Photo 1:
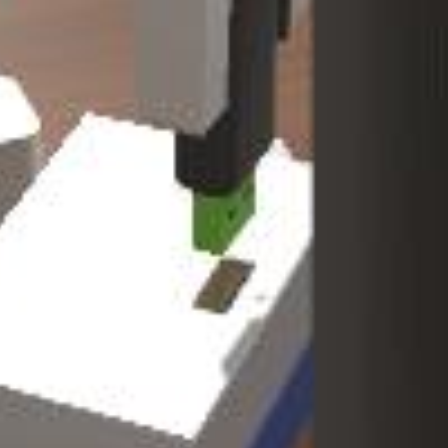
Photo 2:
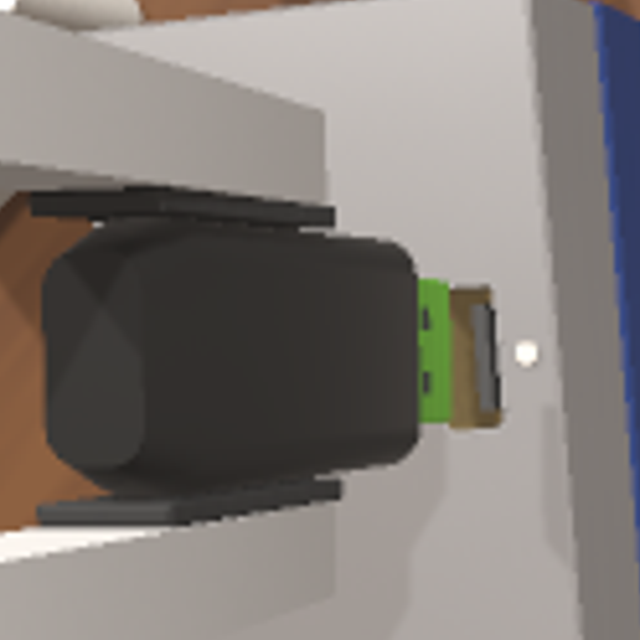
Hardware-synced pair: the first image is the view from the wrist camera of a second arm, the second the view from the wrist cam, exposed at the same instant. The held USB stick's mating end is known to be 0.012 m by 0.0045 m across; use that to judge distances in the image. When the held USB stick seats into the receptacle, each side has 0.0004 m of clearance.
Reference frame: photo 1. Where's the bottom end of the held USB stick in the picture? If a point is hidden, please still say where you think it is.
[224, 231]

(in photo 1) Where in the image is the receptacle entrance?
[223, 285]

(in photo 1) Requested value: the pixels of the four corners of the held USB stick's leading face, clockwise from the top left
[227, 204], [256, 212], [221, 258], [192, 250]

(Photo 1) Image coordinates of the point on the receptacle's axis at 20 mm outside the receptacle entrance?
[224, 172]

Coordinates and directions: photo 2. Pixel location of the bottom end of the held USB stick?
[427, 351]

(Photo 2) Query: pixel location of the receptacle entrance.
[470, 358]

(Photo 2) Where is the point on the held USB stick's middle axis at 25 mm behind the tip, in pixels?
[296, 354]

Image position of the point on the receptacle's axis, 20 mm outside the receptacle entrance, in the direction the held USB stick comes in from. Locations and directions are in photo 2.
[378, 360]

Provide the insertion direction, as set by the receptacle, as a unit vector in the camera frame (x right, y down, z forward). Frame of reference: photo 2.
[0.21, -0.01, 0.98]

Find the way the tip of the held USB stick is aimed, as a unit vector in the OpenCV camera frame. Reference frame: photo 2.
[0.21, -0.01, 0.98]

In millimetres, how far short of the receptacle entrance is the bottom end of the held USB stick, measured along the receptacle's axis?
9 mm

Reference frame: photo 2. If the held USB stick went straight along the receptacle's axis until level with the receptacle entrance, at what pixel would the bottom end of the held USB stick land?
[467, 350]

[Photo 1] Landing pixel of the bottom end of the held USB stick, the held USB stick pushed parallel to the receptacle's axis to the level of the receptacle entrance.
[224, 282]

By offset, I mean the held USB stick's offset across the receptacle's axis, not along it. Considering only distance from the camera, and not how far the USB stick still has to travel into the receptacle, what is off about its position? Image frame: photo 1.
It is too far from the camera

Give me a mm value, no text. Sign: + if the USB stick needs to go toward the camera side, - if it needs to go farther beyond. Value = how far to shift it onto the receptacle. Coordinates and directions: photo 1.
1

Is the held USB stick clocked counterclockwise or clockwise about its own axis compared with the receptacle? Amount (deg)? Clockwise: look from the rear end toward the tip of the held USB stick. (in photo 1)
3° clockwise

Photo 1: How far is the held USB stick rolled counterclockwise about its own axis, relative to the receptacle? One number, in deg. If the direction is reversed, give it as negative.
-3

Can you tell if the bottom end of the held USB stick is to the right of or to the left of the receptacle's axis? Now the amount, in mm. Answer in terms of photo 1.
0 mm
